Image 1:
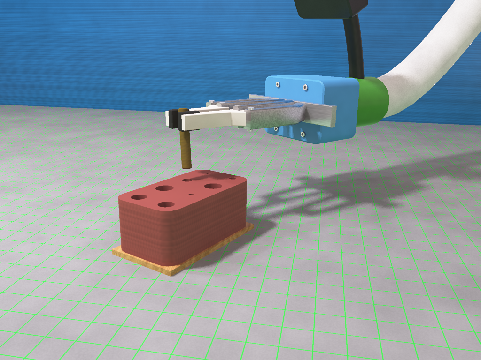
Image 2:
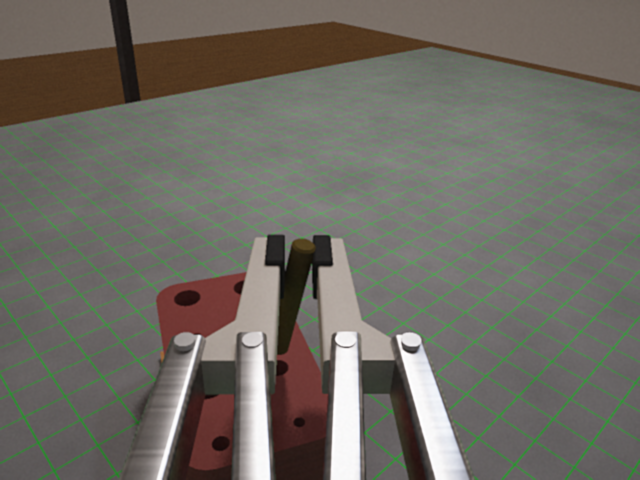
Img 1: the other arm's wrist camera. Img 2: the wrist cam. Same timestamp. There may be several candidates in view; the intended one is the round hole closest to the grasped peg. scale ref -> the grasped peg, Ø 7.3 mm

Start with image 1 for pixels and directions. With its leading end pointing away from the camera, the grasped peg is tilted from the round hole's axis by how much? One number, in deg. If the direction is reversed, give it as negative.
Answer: -11
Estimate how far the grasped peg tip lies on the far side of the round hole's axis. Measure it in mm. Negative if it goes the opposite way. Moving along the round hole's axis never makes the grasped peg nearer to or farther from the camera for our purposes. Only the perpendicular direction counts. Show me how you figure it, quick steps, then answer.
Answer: Image 1: leading end at [186, 168], round hole at [187, 180]
Image 2: leading end at [277, 348], round hole at [277, 367]
Let g be the gap along the axis, d the offset away from image 1's camera, and s the offset to the right in image 1
s ≈ -0.1 mm
In image 1 it looks 8.6 mm out along the axis: 0.96 g + 0.29 d = 8.6
In image 2 it looks 0.0 mm across the axis (right is positive): 0.83 d - 0.55 s = 0.0
Solving: g = 9.0 mm, d = -0.1 mm
So: -0.1
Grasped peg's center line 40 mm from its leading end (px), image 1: [183, 114]
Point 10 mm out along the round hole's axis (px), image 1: [187, 167]
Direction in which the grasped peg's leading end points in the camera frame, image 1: [0.05, 0.99, 0.10]
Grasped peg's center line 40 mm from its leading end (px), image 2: [301, 256]
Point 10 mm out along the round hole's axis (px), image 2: [277, 346]
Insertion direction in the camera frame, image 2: [-0.04, 0.86, 0.51]
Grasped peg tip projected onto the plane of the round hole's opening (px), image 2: [277, 367]
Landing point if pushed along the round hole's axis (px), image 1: [187, 180]
